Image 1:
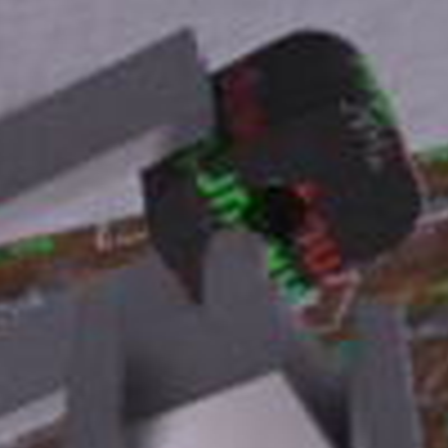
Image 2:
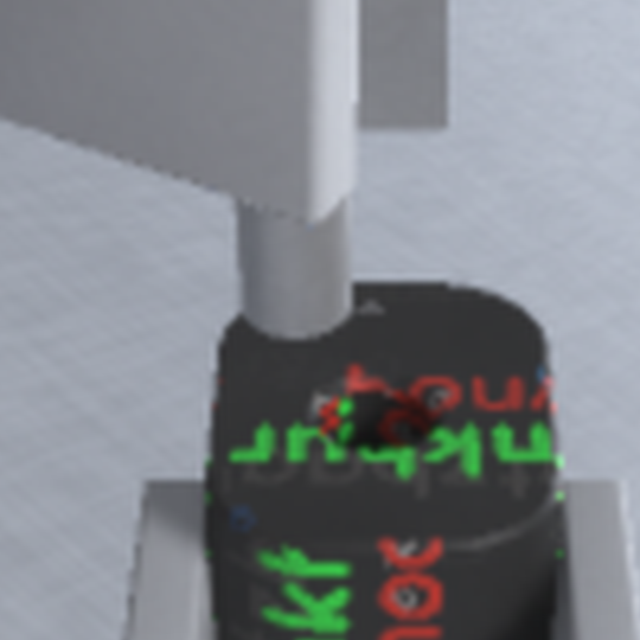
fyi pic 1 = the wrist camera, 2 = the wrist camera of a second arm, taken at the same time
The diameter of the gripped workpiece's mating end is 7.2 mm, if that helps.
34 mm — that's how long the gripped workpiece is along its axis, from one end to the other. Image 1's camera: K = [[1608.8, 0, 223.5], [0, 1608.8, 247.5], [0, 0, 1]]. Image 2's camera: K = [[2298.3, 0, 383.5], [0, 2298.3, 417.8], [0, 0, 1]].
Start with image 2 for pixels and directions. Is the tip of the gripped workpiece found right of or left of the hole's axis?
Left

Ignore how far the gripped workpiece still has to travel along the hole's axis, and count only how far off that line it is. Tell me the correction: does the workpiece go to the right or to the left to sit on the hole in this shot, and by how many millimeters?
To the right, 5.2 millimeters

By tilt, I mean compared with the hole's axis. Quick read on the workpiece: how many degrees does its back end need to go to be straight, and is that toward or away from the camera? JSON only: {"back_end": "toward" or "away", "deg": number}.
{"back_end": "away", "deg": 7.8}

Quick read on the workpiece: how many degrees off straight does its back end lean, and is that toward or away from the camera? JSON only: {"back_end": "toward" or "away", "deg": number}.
{"back_end": "toward", "deg": 7.8}

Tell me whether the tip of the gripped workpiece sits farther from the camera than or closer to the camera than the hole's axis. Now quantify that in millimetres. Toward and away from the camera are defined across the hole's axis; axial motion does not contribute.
4.2 mm closer
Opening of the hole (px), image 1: [275, 215]
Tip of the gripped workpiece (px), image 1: [236, 254]
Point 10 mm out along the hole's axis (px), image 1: [287, 261]
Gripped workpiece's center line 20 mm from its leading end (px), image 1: [237, 369]
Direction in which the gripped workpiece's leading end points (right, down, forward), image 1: [0.00, -0.60, 0.80]
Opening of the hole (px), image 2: [375, 412]
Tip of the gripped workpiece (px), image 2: [296, 301]
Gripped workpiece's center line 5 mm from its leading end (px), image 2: [294, 240]
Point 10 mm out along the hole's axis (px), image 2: [375, 288]
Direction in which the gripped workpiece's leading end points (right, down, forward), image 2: [0.00, 0.73, 0.68]
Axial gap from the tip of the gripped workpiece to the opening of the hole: 11.7 mm
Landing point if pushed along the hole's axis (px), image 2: [299, 448]
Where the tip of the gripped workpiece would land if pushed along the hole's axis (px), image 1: [224, 201]

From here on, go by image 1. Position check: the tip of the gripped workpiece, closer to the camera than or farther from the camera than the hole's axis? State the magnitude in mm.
3.8 mm closer
